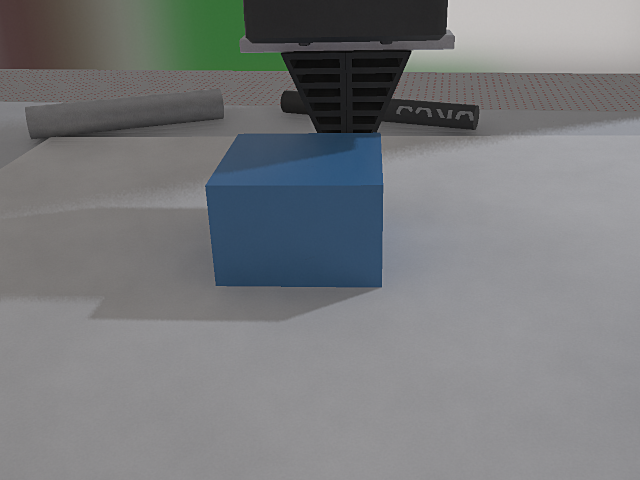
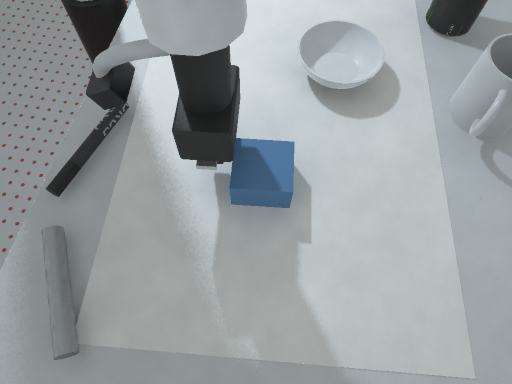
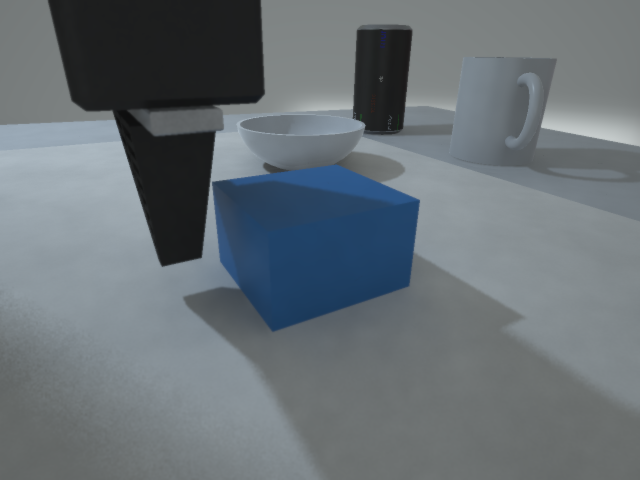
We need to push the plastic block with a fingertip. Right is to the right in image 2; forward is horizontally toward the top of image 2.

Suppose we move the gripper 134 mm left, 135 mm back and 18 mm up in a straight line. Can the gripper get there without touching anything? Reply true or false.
true
